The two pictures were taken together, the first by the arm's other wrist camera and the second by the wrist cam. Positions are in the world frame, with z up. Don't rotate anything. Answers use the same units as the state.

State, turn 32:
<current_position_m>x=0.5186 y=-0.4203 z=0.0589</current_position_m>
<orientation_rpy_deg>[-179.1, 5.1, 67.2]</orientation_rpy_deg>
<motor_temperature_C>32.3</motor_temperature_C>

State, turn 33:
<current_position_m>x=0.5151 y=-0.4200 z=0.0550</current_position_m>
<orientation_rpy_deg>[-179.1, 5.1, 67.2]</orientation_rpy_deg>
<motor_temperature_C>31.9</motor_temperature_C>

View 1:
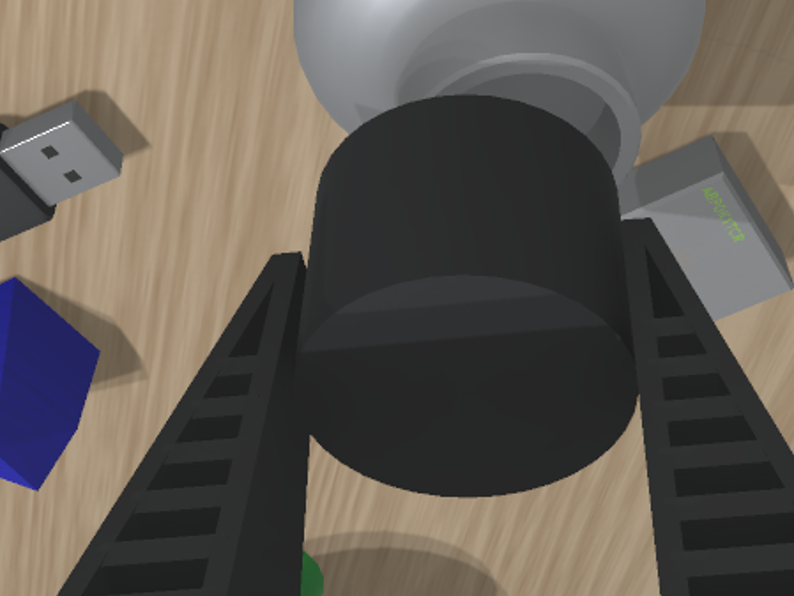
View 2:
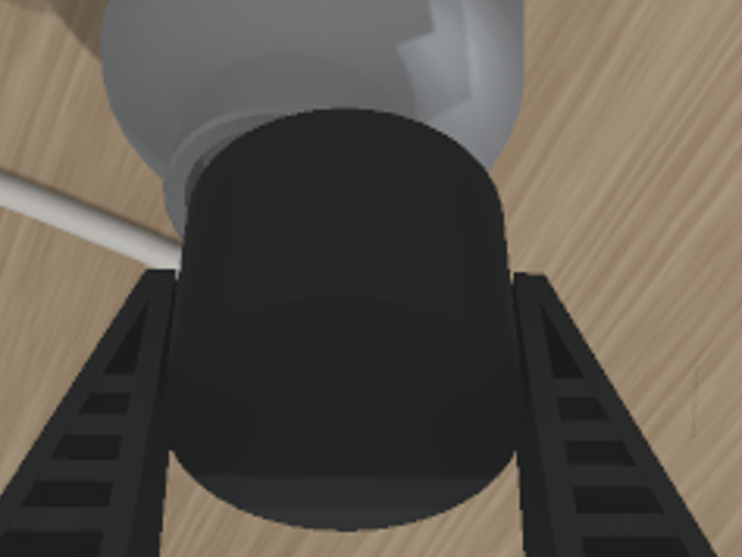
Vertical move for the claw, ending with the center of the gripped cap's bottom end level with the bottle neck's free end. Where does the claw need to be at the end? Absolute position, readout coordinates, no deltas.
x=0.5151 y=-0.4200 z=0.0501
